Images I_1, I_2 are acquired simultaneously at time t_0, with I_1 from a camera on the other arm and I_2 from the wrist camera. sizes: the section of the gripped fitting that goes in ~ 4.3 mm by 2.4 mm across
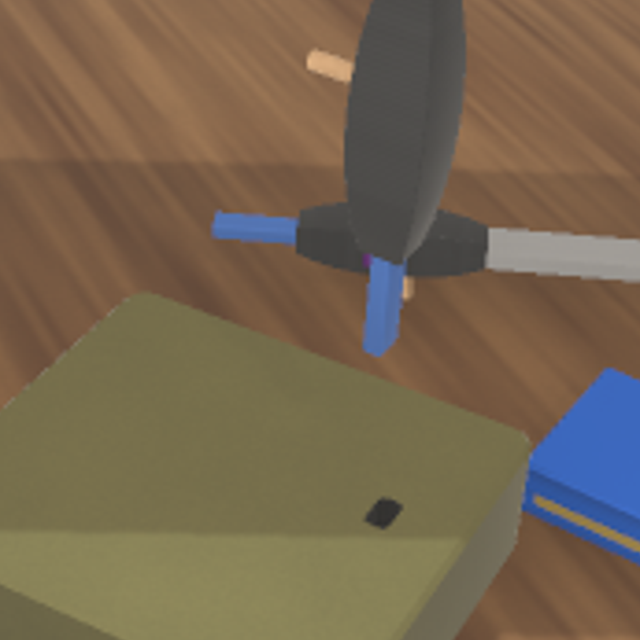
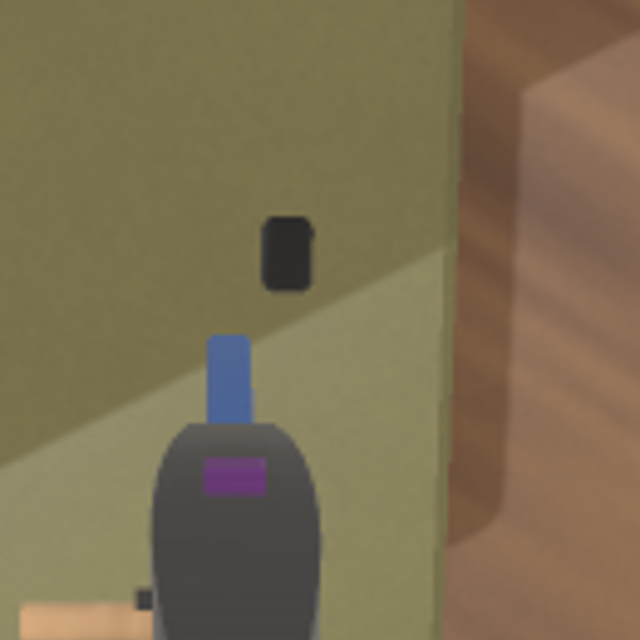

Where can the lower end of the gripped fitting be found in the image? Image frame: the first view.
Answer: x=379, y=343
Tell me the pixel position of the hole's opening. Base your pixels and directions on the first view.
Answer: x=383, y=512
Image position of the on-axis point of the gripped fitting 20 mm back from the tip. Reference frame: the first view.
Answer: x=396, y=188
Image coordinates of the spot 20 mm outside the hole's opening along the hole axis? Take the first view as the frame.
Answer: x=393, y=383
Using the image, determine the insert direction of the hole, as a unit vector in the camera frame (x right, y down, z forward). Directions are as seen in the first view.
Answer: [-0.06, 0.69, 0.72]
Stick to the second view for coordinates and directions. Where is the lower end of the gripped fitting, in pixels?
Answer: x=228, y=367
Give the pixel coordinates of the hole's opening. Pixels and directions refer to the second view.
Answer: x=287, y=254
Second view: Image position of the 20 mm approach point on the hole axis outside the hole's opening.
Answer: x=282, y=384
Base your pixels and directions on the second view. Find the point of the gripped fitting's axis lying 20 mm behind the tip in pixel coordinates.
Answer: x=232, y=527
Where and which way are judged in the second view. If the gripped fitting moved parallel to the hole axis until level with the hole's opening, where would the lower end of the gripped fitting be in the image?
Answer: x=239, y=220
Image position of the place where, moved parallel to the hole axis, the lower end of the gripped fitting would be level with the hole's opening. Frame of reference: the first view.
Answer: x=370, y=493
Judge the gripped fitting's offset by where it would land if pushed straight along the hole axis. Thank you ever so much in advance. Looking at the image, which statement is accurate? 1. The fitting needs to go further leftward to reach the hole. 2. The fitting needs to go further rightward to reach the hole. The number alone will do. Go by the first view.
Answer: 2
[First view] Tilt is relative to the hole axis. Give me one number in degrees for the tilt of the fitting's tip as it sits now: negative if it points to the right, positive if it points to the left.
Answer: +2°
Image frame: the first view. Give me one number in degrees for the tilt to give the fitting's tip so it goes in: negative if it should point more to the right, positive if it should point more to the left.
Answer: -2°
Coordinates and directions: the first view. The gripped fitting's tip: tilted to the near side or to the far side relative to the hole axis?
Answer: Far side
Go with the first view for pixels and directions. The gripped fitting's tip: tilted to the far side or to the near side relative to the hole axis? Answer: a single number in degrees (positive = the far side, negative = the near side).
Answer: 2
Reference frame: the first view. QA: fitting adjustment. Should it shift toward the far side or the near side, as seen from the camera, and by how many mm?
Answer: Near side, 3.2 mm
